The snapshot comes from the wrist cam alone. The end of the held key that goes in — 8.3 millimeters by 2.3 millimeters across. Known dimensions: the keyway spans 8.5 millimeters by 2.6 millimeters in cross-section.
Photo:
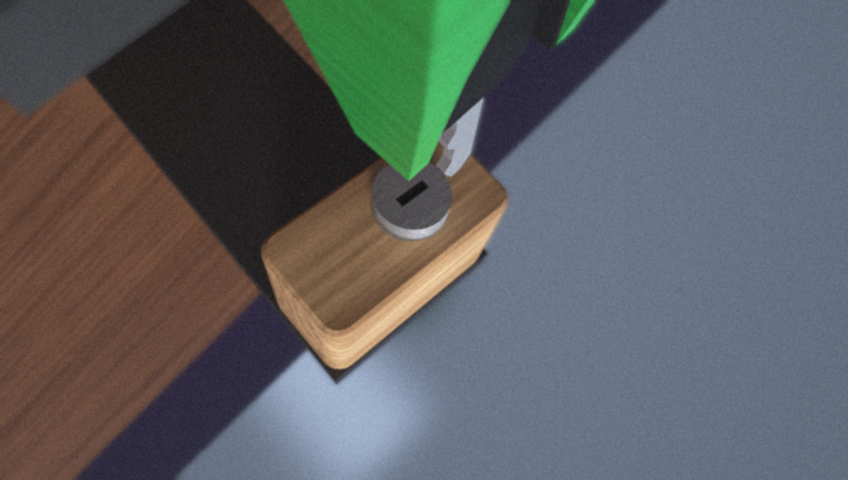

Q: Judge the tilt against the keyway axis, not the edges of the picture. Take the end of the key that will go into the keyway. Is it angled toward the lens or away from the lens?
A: Away from the lens
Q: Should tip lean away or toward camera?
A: toward
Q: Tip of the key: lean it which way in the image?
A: Left
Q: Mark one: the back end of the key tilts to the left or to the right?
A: left
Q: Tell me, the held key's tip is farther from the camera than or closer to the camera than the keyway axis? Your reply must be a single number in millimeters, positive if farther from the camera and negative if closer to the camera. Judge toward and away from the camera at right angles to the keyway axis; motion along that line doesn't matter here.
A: -3.4
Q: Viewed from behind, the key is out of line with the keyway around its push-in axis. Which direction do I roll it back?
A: Clockwise
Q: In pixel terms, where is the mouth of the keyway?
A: [412, 193]
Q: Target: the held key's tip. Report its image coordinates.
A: [451, 169]
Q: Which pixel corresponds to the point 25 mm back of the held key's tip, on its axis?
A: [463, 100]
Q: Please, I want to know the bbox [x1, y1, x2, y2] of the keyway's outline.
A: [395, 179, 429, 207]
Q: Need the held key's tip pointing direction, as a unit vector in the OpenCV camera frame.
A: [-0.04, 0.34, 0.94]
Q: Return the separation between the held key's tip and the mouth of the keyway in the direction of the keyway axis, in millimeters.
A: 20.5 mm
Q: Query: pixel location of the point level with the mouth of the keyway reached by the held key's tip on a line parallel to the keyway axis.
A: [436, 213]
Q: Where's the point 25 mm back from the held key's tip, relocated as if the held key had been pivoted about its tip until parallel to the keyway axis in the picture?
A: [476, 92]
